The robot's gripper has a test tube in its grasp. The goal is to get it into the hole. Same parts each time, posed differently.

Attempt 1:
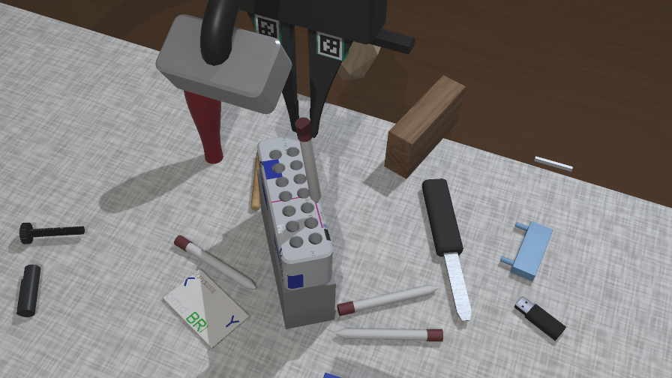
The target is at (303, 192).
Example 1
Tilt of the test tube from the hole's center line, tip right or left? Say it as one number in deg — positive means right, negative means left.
6.0

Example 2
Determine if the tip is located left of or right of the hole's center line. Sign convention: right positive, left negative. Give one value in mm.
10

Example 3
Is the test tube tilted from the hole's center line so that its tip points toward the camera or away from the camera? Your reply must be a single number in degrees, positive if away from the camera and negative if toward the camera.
0.9
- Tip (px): (316, 202)
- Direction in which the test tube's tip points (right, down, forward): [0.08, 0.59, 0.80]

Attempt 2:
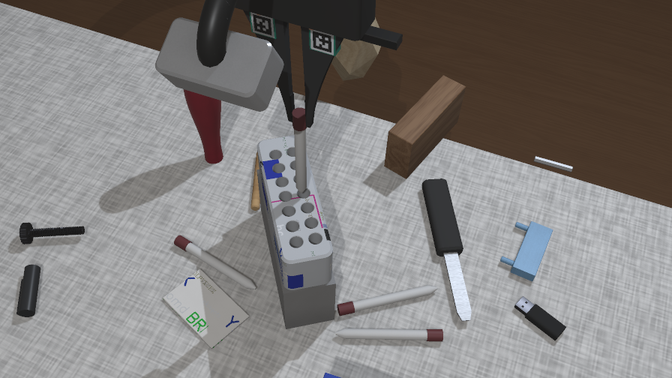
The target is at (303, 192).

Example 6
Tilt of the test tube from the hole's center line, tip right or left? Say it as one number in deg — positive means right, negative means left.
-0.1

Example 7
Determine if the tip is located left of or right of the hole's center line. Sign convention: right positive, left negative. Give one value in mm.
-2

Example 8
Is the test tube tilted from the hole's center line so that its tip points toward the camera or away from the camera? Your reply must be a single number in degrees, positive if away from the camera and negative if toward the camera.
0.0
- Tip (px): (301, 192)
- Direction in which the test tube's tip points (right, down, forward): [-0.02, 0.61, 0.80]

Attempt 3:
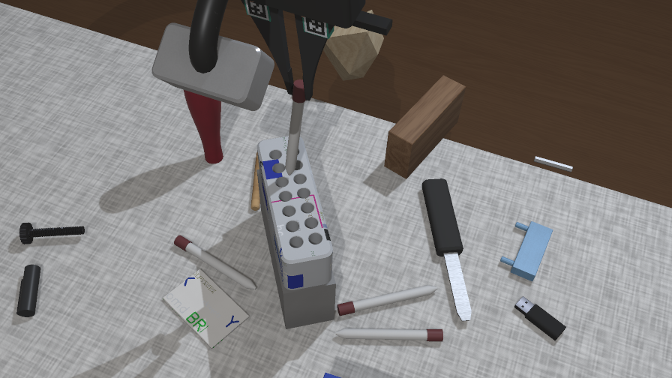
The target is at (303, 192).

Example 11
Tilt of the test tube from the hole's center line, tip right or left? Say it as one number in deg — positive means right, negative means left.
-7.0

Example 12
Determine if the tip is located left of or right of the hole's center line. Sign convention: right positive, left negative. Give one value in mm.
-10

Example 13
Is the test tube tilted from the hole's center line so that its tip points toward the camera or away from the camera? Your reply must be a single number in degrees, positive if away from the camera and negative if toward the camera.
-7.0
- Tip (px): (289, 174)
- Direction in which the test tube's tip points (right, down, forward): [-0.13, 0.70, 0.70]

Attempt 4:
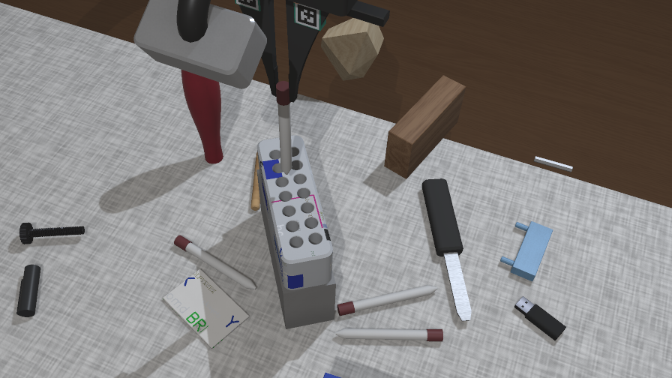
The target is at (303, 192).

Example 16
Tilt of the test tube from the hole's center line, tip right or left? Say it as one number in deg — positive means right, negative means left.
-0.5

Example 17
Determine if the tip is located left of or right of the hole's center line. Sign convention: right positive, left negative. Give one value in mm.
-12

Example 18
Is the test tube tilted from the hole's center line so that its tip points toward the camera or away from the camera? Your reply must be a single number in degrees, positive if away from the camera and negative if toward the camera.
-2.3
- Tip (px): (286, 173)
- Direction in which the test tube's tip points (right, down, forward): [-0.03, 0.64, 0.77]

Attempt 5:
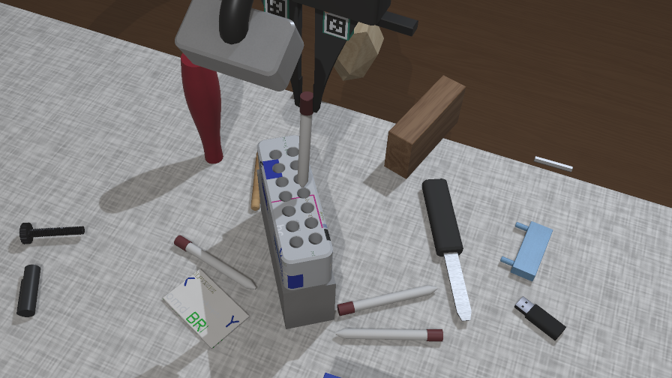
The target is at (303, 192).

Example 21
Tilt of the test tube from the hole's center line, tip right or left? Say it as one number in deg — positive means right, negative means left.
-3.2

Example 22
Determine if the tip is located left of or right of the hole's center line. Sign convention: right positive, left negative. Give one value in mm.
-1

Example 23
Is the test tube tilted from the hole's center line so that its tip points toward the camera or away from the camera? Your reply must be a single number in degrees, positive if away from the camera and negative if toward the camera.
-6.2
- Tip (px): (302, 187)
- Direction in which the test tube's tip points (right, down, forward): [-0.07, 0.69, 0.72]

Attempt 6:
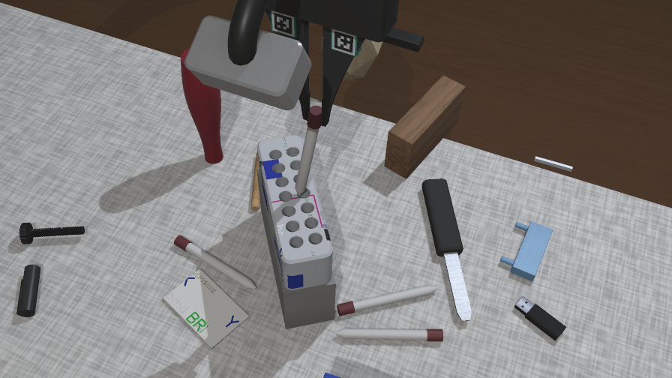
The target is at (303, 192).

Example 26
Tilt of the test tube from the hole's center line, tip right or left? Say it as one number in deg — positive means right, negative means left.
-9.1

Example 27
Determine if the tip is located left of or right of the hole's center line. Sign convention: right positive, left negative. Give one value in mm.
-4

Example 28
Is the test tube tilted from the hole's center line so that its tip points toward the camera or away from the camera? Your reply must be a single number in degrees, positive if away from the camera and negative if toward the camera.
-3.5
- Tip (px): (298, 194)
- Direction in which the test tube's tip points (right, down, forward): [-0.17, 0.65, 0.74]

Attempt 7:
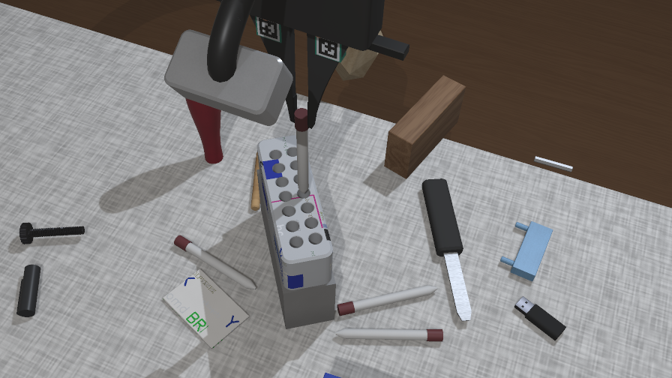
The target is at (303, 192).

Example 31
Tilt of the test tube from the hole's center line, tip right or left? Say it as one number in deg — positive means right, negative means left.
0.0

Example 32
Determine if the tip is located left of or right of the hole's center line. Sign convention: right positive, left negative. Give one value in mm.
0

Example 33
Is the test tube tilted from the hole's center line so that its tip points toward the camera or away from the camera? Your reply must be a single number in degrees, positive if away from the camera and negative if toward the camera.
0.0
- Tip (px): (303, 192)
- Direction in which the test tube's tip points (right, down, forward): [-0.02, 0.60, 0.80]

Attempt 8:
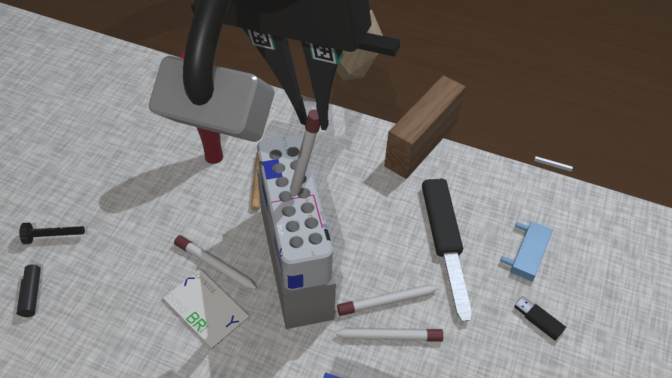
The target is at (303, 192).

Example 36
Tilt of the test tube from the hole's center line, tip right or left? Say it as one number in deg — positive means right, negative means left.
-11.3

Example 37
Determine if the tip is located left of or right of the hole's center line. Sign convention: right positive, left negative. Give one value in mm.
-8

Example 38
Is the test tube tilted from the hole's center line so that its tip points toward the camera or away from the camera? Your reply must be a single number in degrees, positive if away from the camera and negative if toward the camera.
-1.7
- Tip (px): (293, 195)
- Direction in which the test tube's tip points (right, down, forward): [-0.21, 0.62, 0.75]
